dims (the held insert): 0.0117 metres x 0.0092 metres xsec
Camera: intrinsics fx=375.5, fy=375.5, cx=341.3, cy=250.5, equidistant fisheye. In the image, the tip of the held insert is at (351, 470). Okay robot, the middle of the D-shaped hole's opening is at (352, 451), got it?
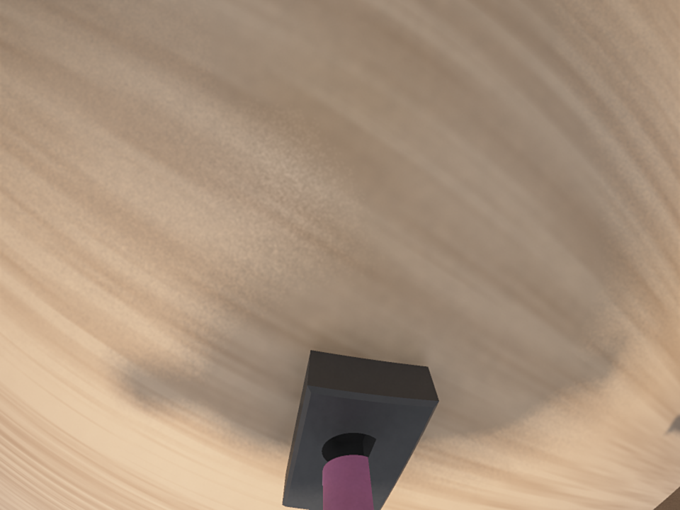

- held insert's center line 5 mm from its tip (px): (352, 490)
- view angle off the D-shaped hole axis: 52 deg
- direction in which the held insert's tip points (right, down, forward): [-0.04, -0.39, 0.92]
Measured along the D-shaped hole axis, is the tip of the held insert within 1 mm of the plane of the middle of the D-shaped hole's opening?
no
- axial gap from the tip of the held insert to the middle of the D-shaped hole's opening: 6.0 mm
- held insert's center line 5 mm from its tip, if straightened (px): (351, 490)
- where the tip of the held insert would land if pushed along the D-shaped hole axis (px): (350, 449)
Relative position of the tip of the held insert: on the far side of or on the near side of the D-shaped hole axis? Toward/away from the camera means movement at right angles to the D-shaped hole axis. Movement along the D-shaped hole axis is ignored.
near side
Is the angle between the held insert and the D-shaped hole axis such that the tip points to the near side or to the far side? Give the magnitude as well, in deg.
near side, 2 deg
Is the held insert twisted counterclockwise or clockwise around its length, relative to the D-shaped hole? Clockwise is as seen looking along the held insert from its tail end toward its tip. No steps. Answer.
counterclockwise
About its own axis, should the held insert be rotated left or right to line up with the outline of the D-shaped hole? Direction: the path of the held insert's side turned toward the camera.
right
